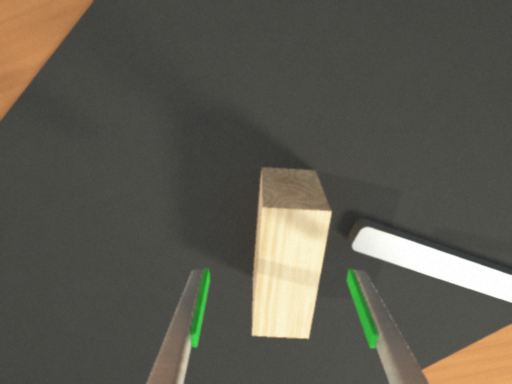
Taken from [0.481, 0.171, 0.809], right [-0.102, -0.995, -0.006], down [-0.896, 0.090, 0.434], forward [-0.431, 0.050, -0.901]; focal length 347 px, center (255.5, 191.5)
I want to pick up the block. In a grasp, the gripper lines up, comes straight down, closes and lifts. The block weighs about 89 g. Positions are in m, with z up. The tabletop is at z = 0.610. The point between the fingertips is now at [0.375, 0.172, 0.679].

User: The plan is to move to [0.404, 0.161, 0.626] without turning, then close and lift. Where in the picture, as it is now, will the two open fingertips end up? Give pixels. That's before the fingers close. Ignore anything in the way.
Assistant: [231, 172] and [345, 172]

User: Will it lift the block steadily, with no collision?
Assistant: No.

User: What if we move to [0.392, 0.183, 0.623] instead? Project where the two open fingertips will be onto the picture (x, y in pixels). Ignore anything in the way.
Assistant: [197, 191] and [306, 191]

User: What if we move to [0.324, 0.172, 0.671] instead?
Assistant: [225, 336] and [343, 337]

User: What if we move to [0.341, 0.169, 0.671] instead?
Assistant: [226, 315] and [348, 316]
